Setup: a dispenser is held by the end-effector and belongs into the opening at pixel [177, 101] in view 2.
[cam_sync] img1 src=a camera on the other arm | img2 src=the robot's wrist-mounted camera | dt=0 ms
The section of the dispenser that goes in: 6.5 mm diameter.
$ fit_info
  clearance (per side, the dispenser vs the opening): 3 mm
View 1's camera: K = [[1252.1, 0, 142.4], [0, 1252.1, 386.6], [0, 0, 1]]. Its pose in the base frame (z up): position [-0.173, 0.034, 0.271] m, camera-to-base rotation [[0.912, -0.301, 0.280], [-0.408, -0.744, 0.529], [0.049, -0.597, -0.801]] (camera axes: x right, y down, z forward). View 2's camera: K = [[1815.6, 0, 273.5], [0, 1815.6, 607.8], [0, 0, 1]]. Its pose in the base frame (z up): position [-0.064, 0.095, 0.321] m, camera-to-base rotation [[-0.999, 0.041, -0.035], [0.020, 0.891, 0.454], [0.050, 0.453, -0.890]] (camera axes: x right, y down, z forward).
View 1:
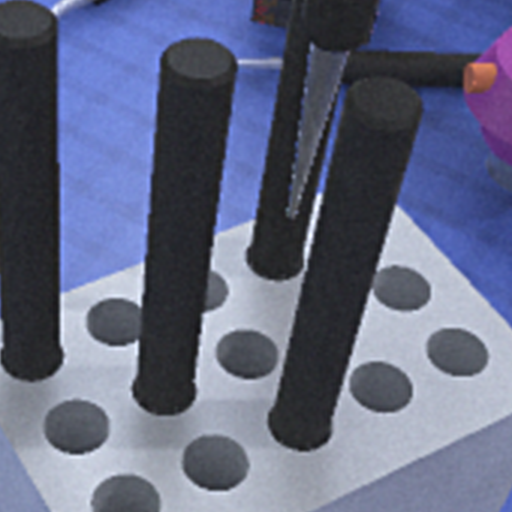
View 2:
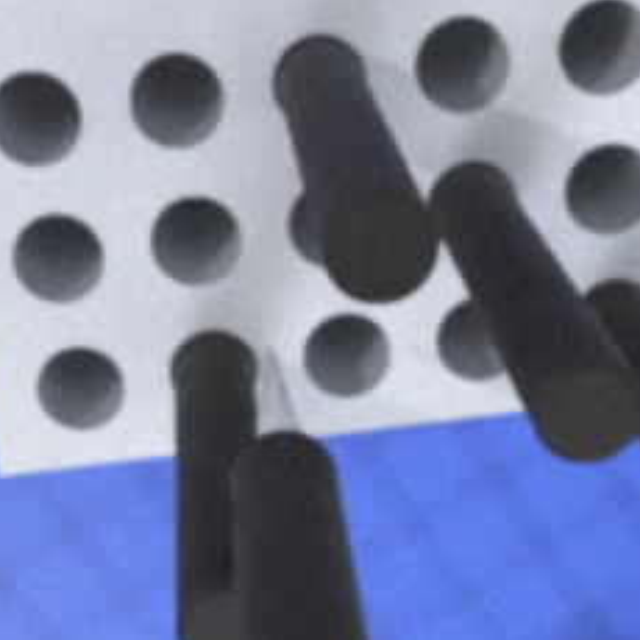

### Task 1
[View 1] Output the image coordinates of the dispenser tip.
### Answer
x=290, y=216
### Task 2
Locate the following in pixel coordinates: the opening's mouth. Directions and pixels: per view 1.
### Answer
x=380, y=387
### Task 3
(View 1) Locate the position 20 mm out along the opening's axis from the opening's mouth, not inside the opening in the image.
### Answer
x=403, y=321
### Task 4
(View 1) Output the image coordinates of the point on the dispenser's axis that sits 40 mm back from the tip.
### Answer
x=331, y=42
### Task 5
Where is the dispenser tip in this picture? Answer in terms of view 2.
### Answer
x=269, y=352
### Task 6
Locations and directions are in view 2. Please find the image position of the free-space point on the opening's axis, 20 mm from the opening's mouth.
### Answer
x=177, y=135
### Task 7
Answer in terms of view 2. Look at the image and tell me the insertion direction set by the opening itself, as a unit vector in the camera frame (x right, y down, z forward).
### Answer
[-0.05, -0.45, 0.89]
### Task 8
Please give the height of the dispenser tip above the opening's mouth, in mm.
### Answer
26.2 mm
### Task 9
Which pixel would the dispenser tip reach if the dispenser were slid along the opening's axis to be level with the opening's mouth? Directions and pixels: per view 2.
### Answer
x=260, y=289
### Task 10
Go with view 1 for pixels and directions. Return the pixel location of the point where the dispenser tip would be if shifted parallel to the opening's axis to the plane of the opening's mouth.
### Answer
x=272, y=307
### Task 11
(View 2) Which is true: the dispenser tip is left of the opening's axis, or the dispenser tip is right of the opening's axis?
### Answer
right
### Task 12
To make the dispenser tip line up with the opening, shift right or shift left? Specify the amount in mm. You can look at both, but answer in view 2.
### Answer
left, 10.9 mm
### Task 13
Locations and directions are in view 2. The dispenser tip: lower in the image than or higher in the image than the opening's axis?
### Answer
lower
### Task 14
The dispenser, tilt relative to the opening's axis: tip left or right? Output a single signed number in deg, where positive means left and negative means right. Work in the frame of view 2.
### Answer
-1
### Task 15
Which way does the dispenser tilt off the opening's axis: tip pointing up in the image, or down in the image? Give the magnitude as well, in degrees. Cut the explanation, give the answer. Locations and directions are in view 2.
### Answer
down, 1°
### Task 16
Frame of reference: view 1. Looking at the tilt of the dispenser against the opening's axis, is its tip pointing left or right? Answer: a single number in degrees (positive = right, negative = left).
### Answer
-1
